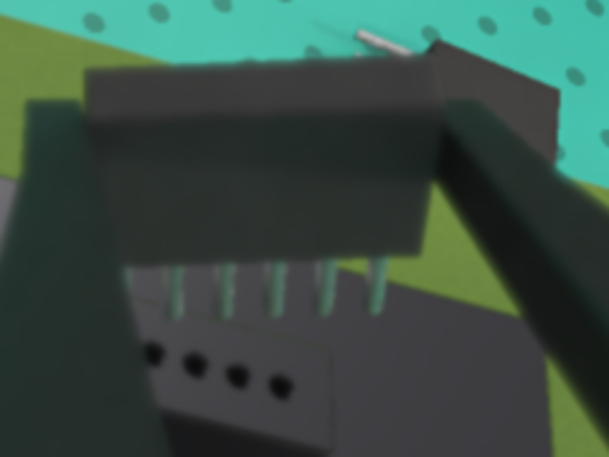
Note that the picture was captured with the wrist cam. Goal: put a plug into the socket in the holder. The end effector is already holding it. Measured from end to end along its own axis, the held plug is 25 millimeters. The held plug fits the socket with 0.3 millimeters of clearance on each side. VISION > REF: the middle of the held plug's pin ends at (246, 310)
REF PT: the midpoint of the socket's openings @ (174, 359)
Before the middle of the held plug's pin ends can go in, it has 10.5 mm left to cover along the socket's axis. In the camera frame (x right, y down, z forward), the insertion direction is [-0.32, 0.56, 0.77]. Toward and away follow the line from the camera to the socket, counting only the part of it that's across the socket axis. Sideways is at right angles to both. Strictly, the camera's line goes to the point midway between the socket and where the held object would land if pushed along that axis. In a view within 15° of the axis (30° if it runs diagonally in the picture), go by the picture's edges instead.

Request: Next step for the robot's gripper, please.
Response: Swing the plug's back end 22° down in the image and 10° farther from the camera, pivoting on its leading end. Roll it 5° clockwise, as seen from its back end. Shift the plug 1.1 mm up in the image. Then push it straight in.

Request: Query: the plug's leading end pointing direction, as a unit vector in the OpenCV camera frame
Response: [0.07, 0.69, 0.72]

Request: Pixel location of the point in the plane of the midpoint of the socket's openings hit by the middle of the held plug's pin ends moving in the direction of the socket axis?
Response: (185, 370)

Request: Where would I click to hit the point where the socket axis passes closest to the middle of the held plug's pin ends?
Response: (234, 299)
